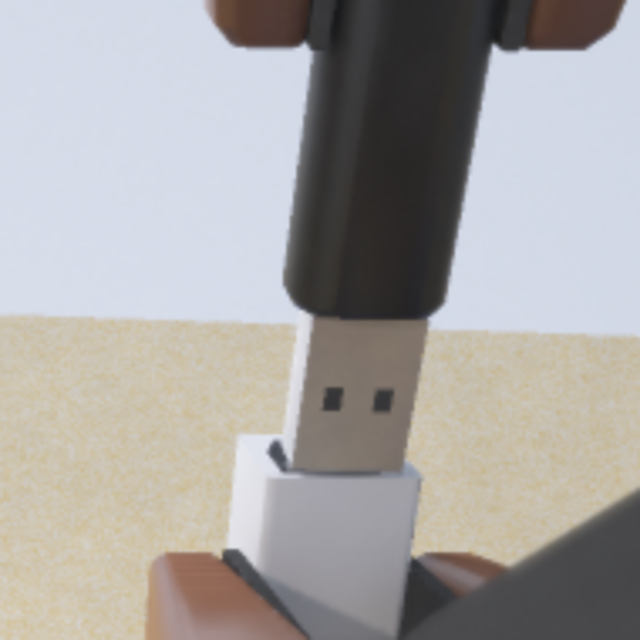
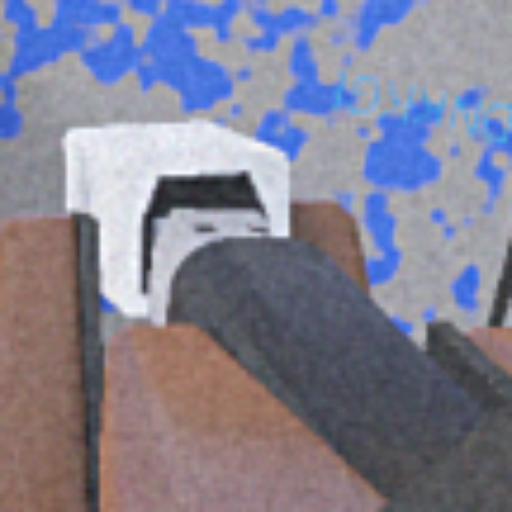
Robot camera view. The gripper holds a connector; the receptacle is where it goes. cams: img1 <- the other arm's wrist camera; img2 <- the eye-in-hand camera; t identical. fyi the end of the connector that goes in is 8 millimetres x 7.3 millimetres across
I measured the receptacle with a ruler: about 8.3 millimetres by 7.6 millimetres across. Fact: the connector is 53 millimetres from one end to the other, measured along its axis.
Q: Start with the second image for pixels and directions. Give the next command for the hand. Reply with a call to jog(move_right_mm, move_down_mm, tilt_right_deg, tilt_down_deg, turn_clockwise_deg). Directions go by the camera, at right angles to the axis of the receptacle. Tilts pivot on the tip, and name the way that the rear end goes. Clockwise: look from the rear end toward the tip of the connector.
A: jog(-0.2, -1.8, 0, -7, -4)
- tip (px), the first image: (336, 452)
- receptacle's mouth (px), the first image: (327, 455)
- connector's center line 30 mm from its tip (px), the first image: (402, 35)
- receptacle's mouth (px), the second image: (203, 233)
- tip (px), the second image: (208, 261)
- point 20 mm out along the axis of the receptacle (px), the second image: (276, 278)
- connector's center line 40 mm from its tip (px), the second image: (372, 459)
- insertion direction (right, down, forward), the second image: [-0.02, -0.23, 0.97]
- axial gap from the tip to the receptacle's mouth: 1 mm
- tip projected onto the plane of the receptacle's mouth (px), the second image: (206, 259)
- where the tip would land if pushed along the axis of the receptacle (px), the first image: (335, 462)
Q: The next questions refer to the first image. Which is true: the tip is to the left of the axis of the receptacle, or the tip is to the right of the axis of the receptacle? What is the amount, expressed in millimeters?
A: right, 1 mm
